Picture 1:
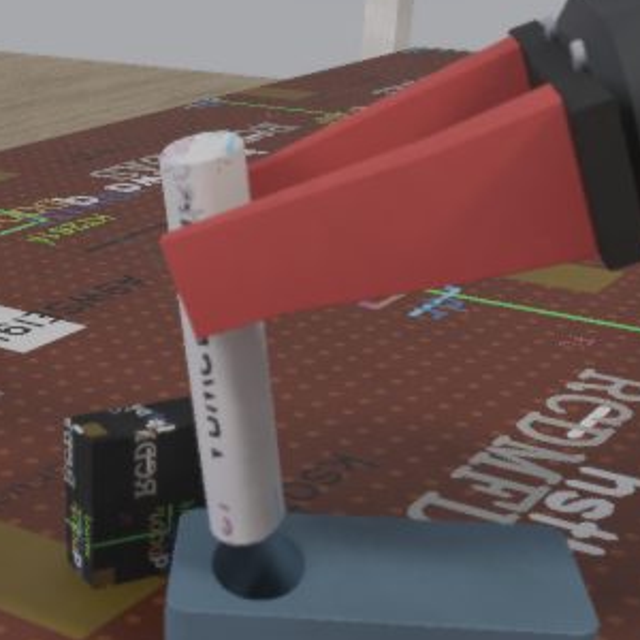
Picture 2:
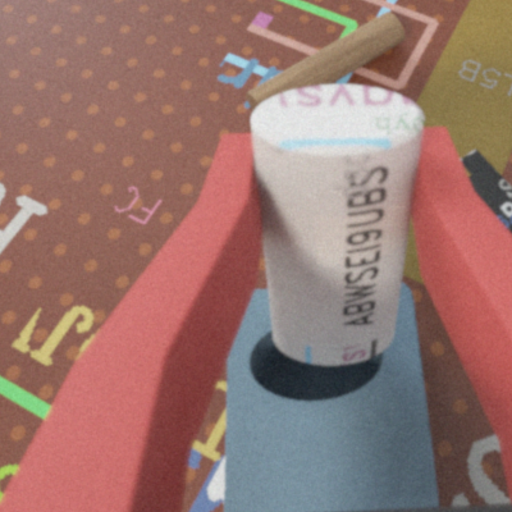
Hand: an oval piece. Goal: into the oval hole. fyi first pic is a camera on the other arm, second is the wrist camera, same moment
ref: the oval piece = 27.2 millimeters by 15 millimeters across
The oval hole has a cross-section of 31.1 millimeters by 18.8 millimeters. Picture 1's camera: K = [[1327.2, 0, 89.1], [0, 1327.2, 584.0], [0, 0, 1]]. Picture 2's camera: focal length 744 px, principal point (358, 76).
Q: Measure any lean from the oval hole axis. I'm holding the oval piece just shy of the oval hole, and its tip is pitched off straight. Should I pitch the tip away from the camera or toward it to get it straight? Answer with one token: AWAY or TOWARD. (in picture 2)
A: AWAY
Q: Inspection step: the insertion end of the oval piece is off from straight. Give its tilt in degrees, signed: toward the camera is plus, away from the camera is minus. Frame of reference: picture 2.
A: 9°
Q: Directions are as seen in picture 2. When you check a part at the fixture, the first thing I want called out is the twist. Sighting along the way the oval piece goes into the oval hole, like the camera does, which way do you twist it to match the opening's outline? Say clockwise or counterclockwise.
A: counterclockwise
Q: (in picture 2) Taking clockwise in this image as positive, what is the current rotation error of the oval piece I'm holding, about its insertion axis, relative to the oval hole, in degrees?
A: +2°
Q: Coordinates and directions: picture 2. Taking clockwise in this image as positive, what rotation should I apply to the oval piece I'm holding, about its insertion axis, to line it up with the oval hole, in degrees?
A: -2°
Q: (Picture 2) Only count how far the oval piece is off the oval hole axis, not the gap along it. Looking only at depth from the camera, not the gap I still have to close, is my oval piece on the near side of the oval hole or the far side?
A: It's on the far side.
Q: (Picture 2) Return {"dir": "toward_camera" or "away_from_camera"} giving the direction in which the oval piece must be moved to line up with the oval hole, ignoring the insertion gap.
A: {"dir": "toward_camera"}
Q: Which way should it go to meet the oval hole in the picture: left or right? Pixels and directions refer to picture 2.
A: Left
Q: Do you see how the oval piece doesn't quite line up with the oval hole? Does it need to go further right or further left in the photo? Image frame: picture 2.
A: It needs to go further left.
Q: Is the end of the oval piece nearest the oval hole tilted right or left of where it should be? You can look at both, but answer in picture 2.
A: left
